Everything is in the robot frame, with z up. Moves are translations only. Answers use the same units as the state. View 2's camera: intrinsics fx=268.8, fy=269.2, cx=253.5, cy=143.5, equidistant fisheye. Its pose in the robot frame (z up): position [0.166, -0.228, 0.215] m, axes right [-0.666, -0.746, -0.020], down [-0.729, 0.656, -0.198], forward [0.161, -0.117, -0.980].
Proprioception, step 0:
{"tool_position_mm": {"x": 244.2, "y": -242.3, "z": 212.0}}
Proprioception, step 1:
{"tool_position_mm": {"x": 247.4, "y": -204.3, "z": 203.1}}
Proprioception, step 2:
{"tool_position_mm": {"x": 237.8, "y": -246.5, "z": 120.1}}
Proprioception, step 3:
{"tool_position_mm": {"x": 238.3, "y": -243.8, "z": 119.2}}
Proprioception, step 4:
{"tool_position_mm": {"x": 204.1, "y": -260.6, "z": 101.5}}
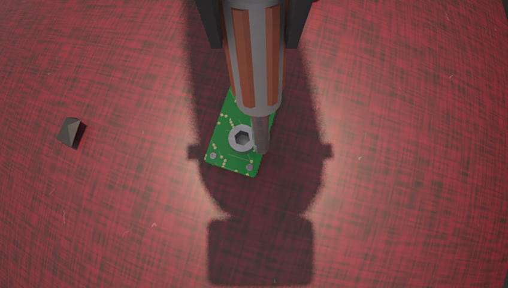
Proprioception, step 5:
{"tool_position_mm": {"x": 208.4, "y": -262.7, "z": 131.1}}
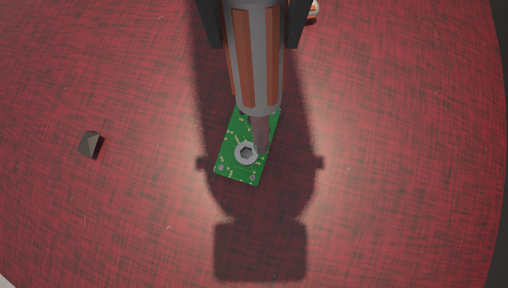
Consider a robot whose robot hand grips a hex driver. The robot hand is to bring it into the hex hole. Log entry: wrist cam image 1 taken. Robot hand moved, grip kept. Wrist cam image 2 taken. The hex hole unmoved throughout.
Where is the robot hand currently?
{"x": 208.4, "y": -262.7, "z": 131.1}
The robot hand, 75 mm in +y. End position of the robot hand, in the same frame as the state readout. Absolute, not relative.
{"x": 208.4, "y": -187.7, "z": 131.1}
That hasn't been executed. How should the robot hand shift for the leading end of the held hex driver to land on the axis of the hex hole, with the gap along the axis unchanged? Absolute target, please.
{"x": 218.0, "y": -256.8, "z": 131.1}
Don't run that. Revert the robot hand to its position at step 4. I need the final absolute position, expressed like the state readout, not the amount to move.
{"x": 204.1, "y": -260.6, "z": 101.5}
